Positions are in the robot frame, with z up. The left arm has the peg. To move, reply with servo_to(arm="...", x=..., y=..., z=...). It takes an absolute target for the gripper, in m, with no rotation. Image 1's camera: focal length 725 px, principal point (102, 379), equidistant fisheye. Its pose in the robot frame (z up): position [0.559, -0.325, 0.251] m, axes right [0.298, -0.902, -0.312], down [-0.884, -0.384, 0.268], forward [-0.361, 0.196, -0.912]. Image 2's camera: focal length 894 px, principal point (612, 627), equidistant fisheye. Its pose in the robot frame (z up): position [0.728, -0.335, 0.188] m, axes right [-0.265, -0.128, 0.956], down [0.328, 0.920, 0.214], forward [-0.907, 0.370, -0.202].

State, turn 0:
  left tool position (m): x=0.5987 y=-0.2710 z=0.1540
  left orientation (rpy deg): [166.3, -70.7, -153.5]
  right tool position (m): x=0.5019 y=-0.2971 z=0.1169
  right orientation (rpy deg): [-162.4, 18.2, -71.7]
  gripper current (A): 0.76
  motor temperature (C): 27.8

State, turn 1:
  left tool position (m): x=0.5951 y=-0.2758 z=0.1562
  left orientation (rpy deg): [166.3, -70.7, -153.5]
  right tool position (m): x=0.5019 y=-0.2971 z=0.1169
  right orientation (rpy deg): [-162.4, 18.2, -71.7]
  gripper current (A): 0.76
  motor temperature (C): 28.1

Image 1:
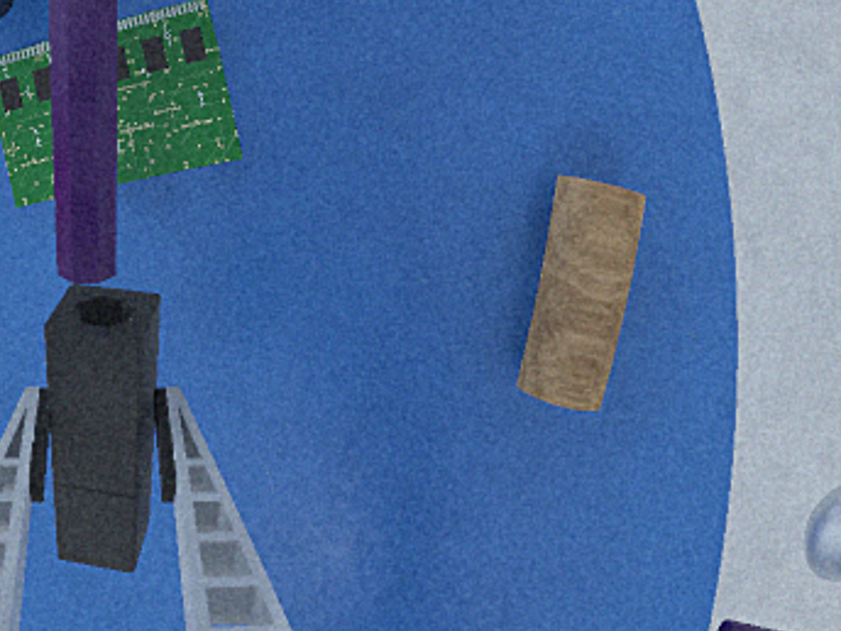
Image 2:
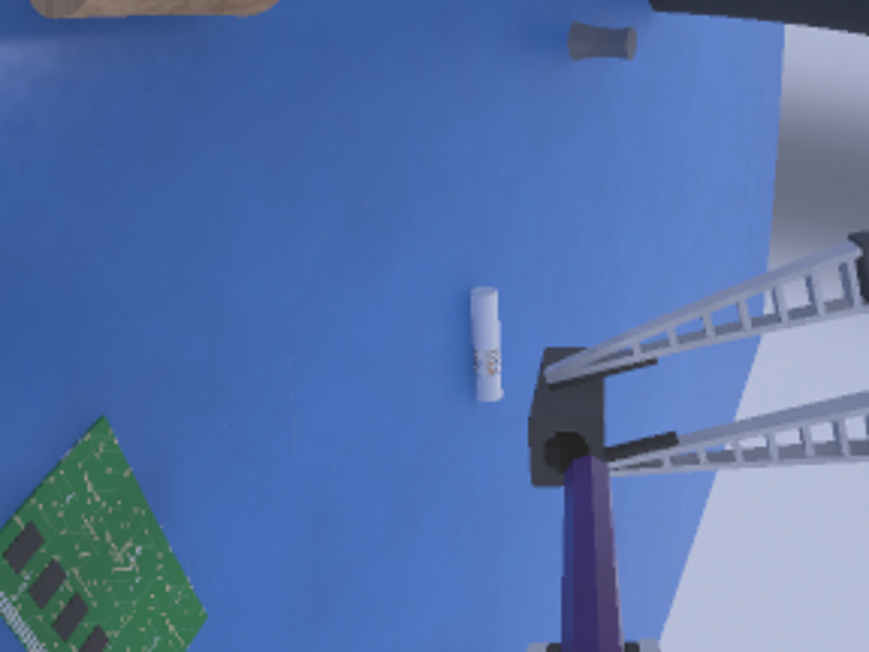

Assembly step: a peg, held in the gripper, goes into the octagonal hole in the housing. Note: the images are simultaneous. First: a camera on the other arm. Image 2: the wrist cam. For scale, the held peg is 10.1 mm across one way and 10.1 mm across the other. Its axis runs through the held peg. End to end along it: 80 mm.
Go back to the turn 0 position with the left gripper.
servo_to(arm="left", x=0.5987, y=-0.2710, z=0.1540)

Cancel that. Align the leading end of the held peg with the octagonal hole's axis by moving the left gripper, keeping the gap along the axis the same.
servo_to(arm="left", x=0.5969, y=-0.2768, z=0.1511)

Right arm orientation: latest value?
[-162.4, 18.2, -71.7]
